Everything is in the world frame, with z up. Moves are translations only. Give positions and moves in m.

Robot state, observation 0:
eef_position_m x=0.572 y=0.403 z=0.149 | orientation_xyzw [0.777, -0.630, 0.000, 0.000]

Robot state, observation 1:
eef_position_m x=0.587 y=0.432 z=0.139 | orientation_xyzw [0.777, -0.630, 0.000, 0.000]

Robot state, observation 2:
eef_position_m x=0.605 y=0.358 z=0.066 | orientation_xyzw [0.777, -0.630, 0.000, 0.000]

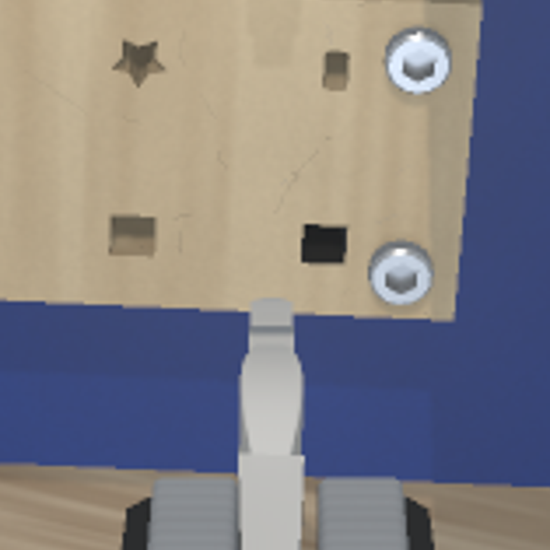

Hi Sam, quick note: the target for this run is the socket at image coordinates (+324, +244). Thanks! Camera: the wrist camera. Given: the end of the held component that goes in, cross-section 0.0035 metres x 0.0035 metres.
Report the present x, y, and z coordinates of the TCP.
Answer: x=0.605 y=0.358 z=0.066

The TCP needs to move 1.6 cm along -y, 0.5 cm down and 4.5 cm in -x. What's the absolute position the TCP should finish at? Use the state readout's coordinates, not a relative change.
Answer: x=0.560 y=0.342 z=0.061

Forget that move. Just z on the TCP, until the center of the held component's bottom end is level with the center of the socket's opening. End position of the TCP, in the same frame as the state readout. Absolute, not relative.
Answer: x=0.605 y=0.358 z=0.043
